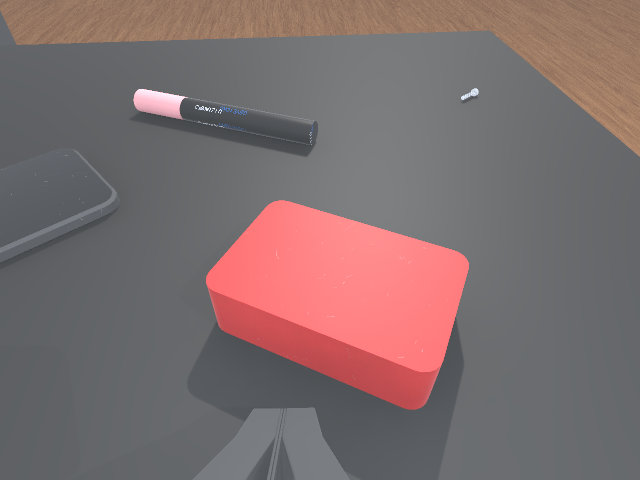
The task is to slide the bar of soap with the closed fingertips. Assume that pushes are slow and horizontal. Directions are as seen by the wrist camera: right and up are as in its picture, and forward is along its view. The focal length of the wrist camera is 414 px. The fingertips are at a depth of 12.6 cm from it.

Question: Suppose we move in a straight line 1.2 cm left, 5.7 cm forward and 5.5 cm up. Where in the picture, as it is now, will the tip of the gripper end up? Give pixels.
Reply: (269, 248)

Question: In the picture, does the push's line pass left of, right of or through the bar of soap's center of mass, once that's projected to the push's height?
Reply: Left of it

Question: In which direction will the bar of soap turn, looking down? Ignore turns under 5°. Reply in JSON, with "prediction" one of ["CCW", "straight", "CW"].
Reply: {"prediction": "CW"}

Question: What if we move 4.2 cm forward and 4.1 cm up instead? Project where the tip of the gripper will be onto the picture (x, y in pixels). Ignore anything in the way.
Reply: (293, 282)
